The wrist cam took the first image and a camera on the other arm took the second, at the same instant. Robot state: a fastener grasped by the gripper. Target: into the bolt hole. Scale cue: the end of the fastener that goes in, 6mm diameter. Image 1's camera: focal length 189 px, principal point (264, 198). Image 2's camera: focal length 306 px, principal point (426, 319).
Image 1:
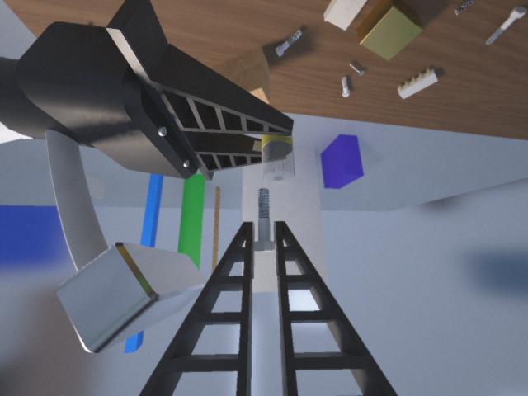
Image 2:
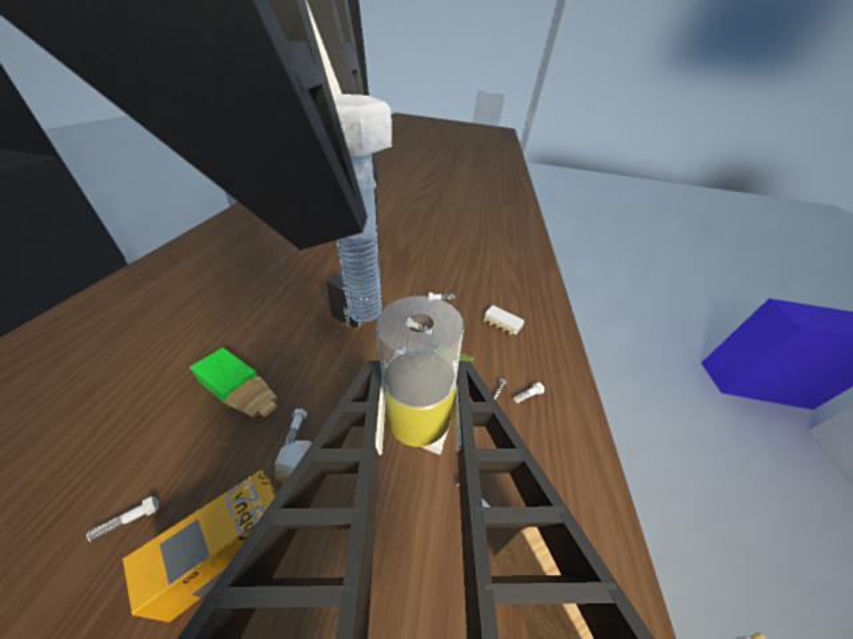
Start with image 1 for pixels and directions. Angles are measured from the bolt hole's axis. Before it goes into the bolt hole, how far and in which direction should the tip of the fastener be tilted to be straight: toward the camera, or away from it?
2° away from the camera
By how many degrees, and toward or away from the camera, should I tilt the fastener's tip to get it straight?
2 degrees, away from the camera.
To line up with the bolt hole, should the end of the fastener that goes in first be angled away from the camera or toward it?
away
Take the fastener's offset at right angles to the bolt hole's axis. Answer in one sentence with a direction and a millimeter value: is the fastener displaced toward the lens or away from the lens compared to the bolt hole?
It is displaced 10.2 mm toward the lens.
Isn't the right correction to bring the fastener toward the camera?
No
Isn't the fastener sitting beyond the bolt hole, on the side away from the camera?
No
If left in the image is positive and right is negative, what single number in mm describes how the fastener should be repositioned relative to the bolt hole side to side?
-8.6 mm
